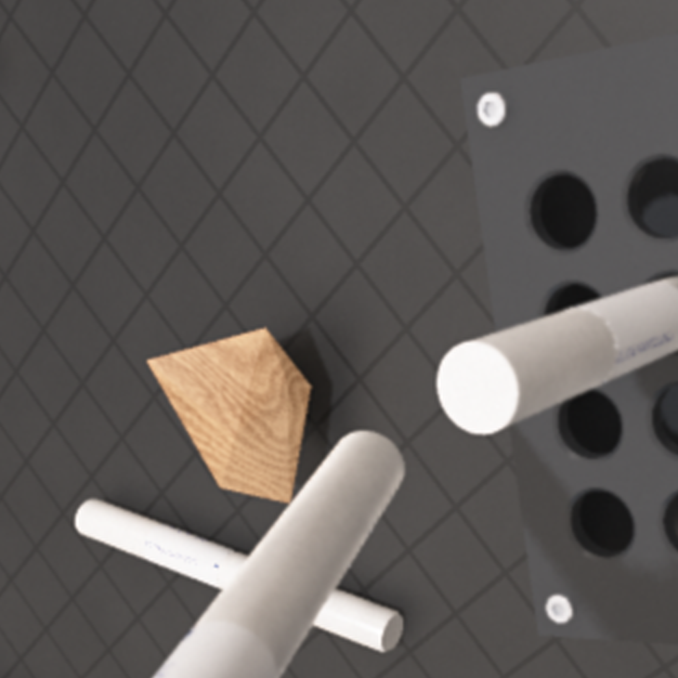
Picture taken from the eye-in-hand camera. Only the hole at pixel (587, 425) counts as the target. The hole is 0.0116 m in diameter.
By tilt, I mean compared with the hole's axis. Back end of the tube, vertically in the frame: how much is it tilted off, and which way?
16°, down
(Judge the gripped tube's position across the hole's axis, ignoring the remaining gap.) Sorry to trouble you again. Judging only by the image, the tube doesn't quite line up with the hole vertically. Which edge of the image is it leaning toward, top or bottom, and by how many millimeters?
Top, 9 mm
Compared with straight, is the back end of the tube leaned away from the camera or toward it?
Toward the camera
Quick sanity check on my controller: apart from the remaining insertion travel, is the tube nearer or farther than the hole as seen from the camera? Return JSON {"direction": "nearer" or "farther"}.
{"direction": "farther"}
